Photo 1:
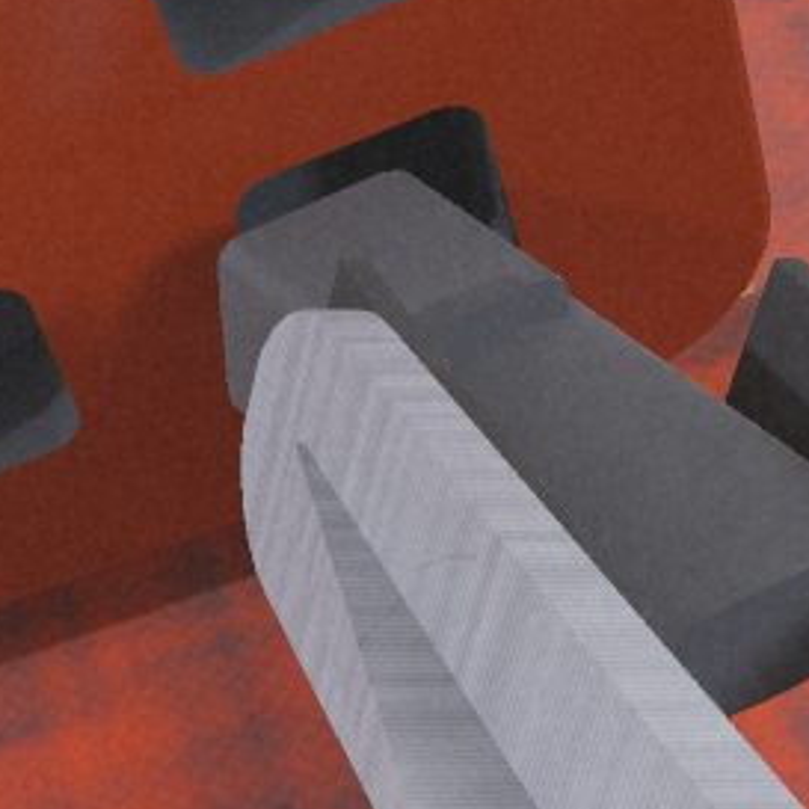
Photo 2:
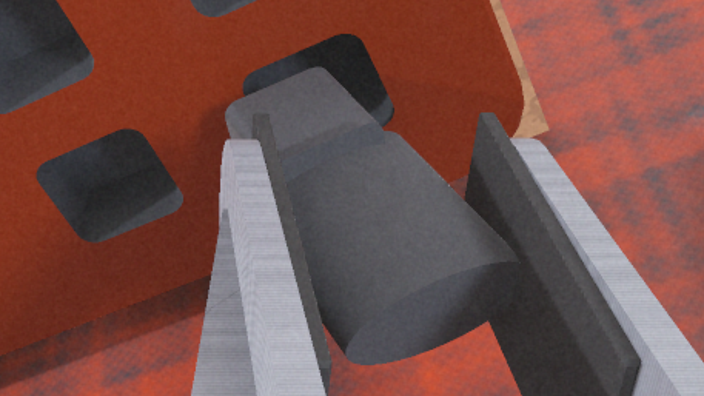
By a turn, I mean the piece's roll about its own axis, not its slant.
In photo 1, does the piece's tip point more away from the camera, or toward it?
Away
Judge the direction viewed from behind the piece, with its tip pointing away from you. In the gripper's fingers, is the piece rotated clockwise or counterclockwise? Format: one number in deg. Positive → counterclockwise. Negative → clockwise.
17
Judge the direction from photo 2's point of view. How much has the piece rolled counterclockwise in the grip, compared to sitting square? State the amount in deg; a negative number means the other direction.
17
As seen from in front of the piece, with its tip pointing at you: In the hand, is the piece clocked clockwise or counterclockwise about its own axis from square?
Clockwise
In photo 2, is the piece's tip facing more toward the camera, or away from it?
Away
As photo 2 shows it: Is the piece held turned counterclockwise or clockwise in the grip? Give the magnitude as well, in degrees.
Counterclockwise, 17 deg
